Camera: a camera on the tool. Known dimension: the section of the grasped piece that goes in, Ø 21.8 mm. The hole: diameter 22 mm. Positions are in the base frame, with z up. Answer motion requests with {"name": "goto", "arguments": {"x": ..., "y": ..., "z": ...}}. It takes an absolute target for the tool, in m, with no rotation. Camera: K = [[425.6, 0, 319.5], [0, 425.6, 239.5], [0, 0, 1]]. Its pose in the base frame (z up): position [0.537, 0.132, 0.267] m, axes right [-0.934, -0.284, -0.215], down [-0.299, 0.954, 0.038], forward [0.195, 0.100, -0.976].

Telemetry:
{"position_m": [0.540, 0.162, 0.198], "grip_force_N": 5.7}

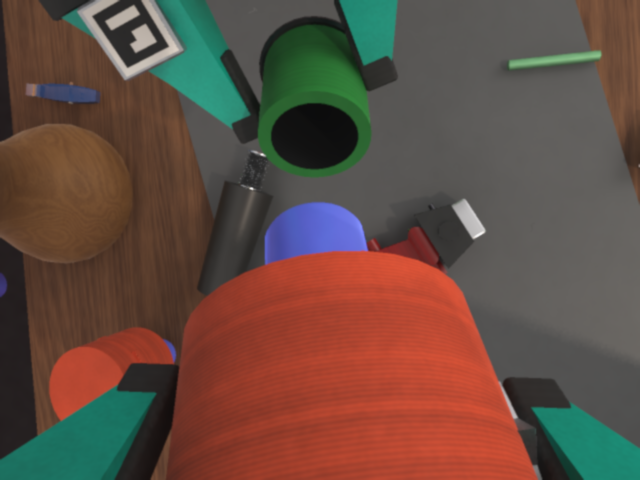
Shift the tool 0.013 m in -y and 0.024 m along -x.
{"name": "goto", "arguments": {"x": 0.516, "y": 0.149, "z": 0.198}}

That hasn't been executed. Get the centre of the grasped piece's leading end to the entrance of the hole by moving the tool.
{"name": "goto", "arguments": {"x": 0.550, "y": 0.140, "z": 0.185}}

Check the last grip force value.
5.7 N
